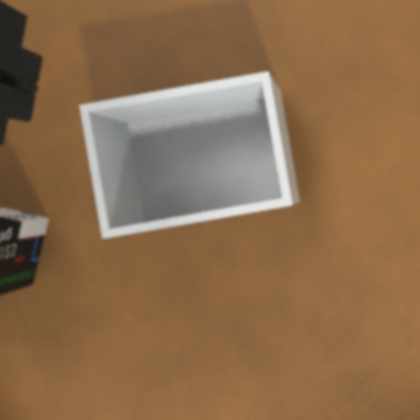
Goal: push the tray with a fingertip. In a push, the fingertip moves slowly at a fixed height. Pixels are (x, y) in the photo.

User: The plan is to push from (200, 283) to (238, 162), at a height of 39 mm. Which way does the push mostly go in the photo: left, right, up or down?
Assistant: up

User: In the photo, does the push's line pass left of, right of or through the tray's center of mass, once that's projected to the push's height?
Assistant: Right of it

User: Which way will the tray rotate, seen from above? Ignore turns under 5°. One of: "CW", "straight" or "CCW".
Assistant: CCW
